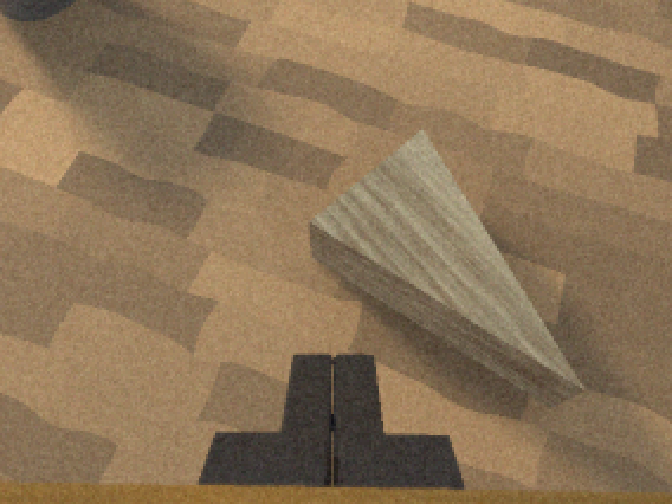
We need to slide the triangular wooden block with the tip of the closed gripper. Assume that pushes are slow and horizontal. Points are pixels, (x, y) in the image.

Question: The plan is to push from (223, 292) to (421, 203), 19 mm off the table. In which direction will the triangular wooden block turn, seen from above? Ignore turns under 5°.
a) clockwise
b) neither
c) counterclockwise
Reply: a
